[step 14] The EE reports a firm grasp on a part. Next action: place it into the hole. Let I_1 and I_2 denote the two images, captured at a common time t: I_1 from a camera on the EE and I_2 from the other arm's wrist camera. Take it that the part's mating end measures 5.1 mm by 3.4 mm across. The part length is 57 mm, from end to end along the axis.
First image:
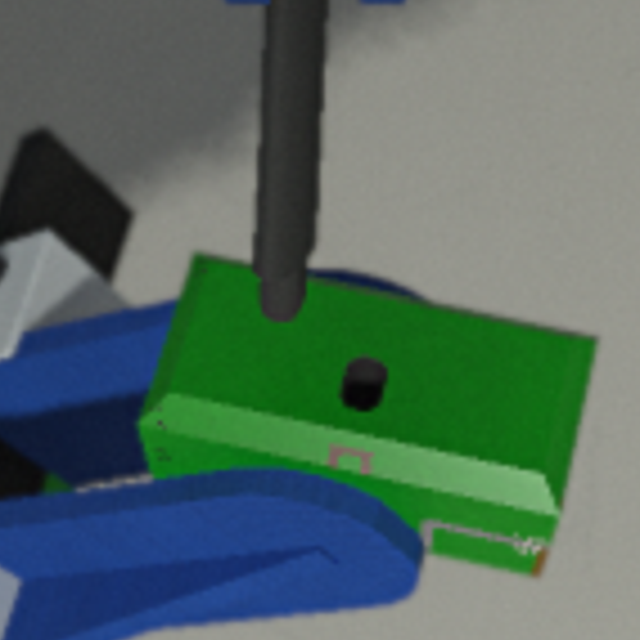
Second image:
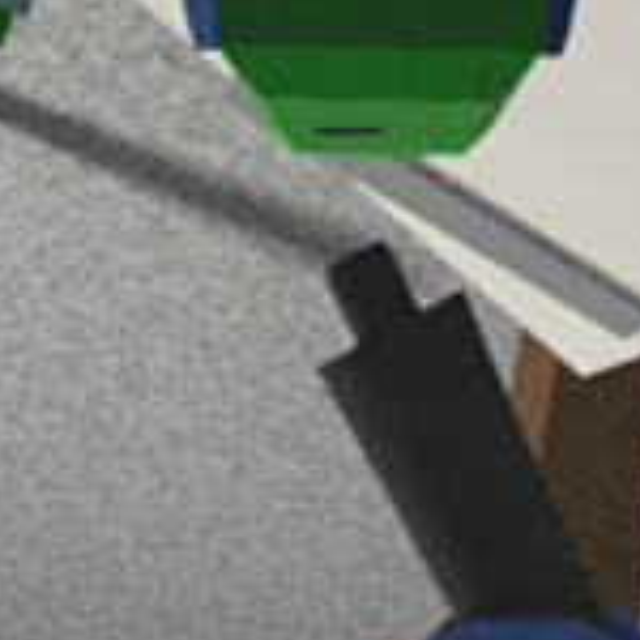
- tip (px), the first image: (282, 310)
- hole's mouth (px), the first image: (363, 383)
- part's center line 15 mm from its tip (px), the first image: (291, 131)
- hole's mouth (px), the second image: (350, 131)
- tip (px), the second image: (352, 254)
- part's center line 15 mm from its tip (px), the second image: (449, 452)
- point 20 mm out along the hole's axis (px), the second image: (352, 417)
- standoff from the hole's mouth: 8.4 mm
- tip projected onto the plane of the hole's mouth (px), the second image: (351, 119)
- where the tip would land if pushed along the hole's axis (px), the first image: (285, 364)

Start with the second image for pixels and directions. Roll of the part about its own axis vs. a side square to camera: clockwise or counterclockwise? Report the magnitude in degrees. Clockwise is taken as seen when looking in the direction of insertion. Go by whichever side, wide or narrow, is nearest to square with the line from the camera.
Can't tell exactly from this view: probably between 18° clockwise and 9° counterclockwise. I'd look again from closer, or from another side.

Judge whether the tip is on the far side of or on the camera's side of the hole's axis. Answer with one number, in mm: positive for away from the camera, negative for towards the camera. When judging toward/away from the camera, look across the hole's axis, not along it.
-7.3

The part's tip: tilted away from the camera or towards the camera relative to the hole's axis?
away

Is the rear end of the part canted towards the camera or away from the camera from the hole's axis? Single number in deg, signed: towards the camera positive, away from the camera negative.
3

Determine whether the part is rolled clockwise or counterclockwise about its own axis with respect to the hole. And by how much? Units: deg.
1° clockwise

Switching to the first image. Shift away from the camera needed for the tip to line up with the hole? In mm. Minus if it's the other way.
-2.0

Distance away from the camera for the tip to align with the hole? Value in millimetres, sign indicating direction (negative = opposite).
-2.0

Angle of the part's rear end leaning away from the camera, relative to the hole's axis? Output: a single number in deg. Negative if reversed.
27

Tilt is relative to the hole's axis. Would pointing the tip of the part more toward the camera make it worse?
Yes
